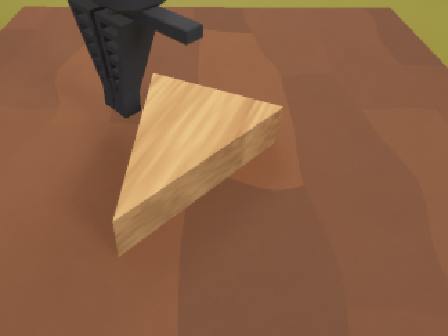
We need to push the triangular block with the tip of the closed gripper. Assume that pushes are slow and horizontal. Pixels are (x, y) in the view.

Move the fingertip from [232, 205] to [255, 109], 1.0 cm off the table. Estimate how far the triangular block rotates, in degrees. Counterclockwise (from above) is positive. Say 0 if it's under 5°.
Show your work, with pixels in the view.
In the view, it goes mostly up.
The center of mass is at [187, 140].
The push's line passes right of the center of mass.
Pushing up, right of the center of mass, turns it counterclockwise.
Answer: 22
